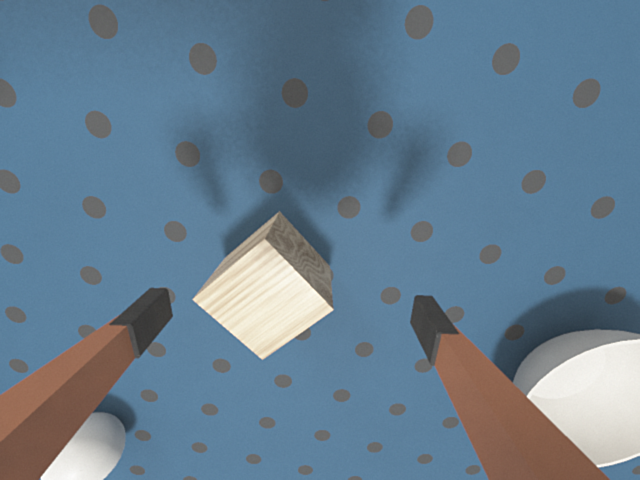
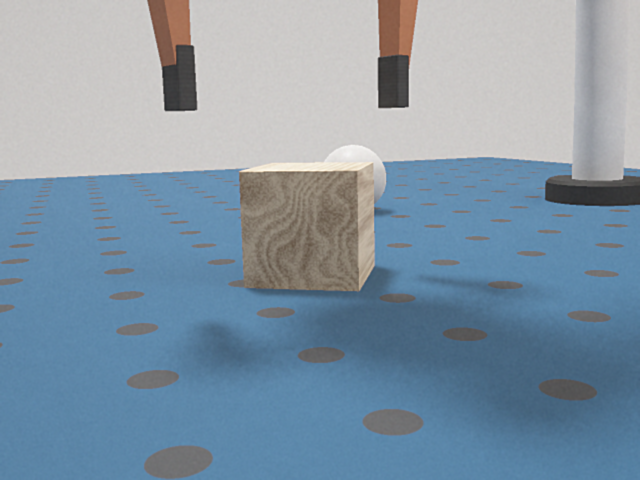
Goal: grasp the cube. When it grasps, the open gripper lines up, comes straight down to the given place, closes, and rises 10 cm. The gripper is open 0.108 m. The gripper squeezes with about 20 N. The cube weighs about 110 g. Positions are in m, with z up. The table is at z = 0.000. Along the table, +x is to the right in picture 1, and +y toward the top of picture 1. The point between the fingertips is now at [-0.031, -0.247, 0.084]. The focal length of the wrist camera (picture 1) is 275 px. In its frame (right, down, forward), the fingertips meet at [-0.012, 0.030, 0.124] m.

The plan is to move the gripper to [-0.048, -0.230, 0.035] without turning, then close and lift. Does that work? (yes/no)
no

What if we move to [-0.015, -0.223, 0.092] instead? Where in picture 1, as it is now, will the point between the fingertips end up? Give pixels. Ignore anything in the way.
[329, 266]

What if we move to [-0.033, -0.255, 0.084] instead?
[287, 321]
